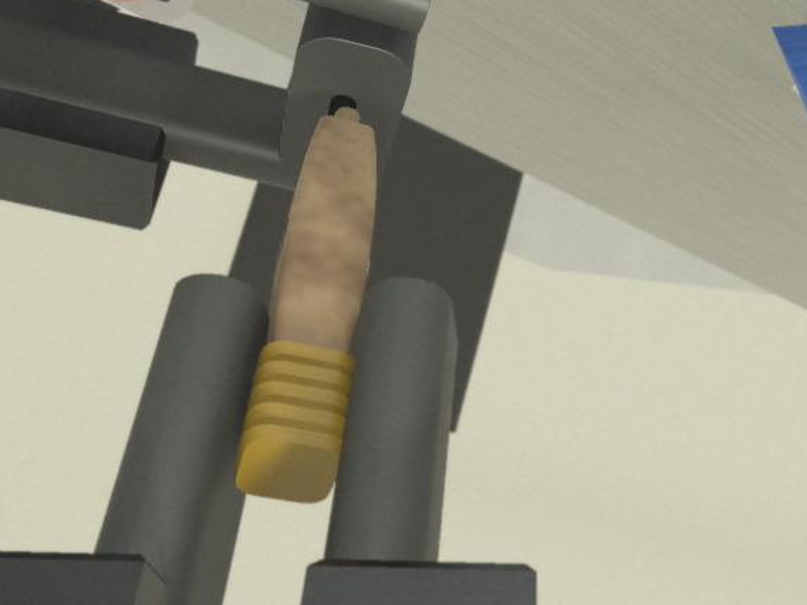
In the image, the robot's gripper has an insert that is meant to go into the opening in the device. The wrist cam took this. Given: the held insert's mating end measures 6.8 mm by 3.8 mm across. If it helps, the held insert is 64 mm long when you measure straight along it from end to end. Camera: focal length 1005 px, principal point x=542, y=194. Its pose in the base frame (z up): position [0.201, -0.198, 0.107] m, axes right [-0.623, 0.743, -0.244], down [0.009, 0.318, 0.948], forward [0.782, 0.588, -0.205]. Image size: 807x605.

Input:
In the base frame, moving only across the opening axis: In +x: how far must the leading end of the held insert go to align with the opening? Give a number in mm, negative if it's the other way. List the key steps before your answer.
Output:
Move right ≈ -0.9 mm, along [-0.44, 0.90, -0.09]
Move away from the camera ≈ 1.6 mm, along [0.77, 0.42, 0.48]
x: -0.9 × -0.44 + 1.6 × 0.77 = 1.6 mm
Final answer: 1.6
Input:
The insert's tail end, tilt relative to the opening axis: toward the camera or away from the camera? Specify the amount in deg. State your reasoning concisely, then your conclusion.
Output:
Tip at x=345, y=124
50 mm back along its center line: x=304, y=372
If it were straight, that would be at x=285, y=421
The difference has a component of 41.9 px toward the camera
At about 3.8 px/mm, that's 41.9 / 3.8 = 11.0 mm
Its tail end leans asin(11.0 / 50) = 13° that way, so its tip points away from the camera
Final answer: toward, 13°
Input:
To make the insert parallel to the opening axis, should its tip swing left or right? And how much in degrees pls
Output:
right, 1°
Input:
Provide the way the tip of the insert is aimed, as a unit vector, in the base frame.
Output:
[0.64, 0.21, -0.74]
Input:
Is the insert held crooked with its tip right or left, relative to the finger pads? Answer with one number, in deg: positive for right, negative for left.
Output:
-5
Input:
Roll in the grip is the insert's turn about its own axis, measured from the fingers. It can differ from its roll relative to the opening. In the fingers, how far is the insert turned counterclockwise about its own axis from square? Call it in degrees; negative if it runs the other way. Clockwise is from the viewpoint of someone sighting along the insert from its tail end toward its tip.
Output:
-20
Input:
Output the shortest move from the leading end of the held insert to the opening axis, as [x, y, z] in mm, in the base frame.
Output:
[1.6, -0.1, 0.8]
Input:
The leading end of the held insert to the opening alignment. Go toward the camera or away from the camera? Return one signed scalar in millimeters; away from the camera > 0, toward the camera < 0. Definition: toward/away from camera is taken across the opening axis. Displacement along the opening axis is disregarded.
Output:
1.6
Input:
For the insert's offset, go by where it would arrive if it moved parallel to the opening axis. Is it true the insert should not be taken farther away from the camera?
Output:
No
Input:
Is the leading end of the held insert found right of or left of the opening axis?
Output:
right
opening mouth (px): x=341, y=110
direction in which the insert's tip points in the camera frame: [-0.06, -0.63, 0.77]
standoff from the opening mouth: 4.2 mm
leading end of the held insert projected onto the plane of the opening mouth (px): x=348, y=104
